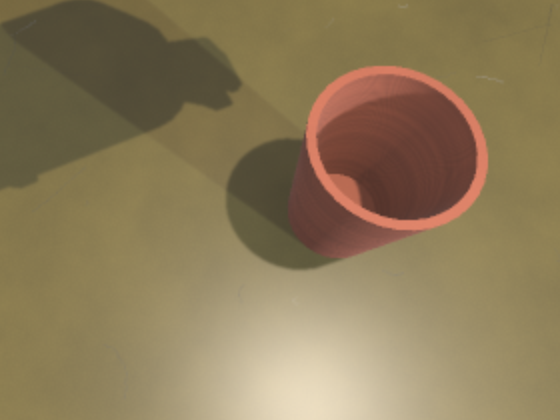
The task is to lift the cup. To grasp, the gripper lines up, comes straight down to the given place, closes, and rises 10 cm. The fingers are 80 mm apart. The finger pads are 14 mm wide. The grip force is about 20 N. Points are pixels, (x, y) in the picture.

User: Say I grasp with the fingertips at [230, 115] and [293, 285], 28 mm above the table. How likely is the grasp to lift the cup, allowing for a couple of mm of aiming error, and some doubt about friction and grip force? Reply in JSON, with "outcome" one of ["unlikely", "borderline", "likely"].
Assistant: {"outcome": "unlikely"}
